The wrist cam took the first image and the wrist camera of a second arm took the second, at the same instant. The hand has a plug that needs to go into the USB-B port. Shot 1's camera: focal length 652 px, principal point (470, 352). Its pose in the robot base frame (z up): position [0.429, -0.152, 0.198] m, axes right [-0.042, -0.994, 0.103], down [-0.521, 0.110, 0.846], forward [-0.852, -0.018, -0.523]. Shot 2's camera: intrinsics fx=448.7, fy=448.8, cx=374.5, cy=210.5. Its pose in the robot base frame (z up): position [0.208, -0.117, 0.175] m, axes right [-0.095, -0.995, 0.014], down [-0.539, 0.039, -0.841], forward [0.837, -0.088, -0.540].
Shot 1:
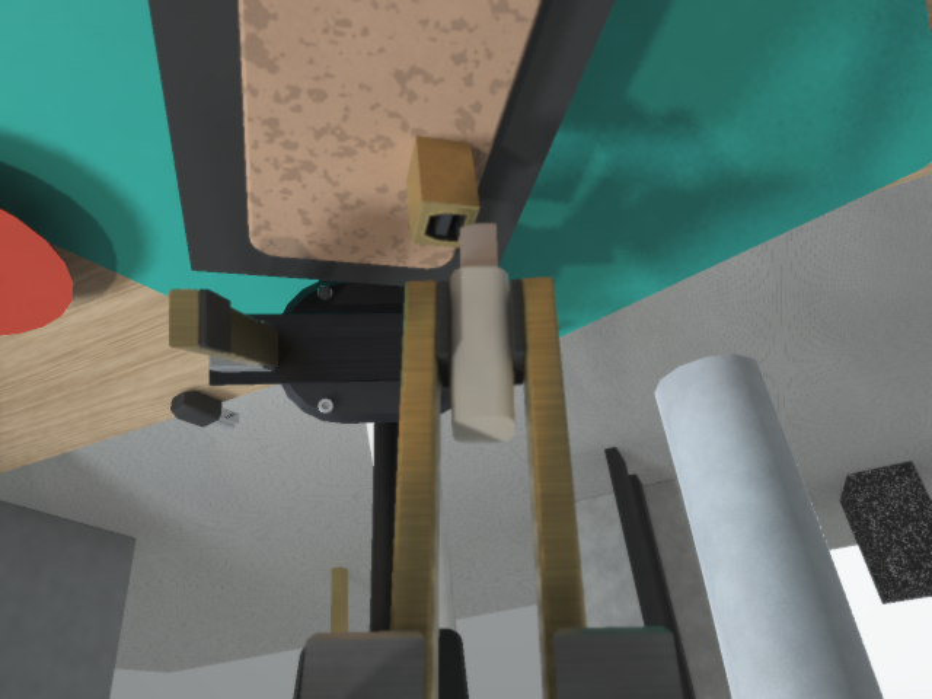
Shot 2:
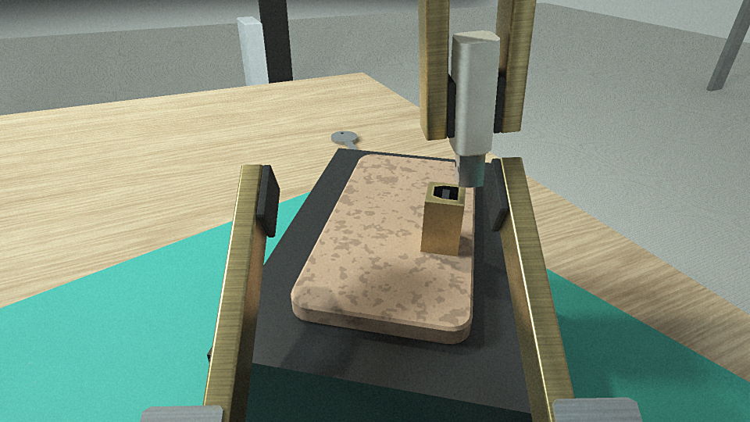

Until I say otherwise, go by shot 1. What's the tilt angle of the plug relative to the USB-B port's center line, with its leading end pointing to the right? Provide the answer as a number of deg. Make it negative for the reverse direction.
+5
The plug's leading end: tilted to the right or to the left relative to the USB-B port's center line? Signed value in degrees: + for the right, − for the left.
+5
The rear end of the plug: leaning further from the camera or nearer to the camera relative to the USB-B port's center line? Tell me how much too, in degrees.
1° further
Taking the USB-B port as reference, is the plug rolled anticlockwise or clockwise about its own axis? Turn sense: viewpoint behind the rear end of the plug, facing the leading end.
Anticlockwise
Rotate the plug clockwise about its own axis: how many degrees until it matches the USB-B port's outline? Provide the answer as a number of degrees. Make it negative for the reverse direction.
+16
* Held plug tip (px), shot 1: (478, 235)
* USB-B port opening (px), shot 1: (444, 227)
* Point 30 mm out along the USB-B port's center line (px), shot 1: (457, 348)
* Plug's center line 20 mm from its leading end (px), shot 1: (480, 317)
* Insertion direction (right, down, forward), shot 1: [-0.10, -0.85, 0.52]
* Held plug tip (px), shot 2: (468, 181)
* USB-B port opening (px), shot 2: (446, 192)
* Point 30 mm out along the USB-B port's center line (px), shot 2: (456, 98)
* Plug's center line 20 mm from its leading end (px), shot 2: (471, 121)
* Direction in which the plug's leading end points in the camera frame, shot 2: [0.07, 0.82, 0.57]
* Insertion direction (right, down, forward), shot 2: [-0.01, 0.84, 0.54]
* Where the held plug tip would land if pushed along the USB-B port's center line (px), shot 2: (466, 191)
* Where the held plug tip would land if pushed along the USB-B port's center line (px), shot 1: (476, 223)
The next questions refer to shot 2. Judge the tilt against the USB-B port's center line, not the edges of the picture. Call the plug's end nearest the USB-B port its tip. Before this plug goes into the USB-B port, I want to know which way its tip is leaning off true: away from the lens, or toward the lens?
Away from the lens
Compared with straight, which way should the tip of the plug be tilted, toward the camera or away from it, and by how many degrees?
Toward the camera, 3°
